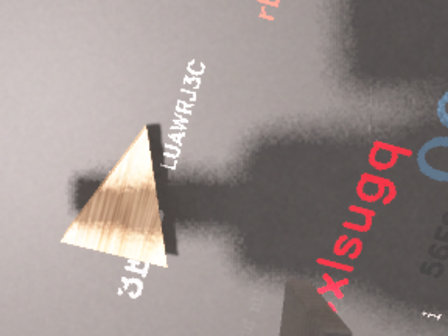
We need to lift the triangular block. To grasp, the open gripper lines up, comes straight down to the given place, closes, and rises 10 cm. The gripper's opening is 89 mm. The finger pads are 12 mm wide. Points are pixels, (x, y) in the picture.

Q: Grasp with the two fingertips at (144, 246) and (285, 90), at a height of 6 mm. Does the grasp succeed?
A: No.
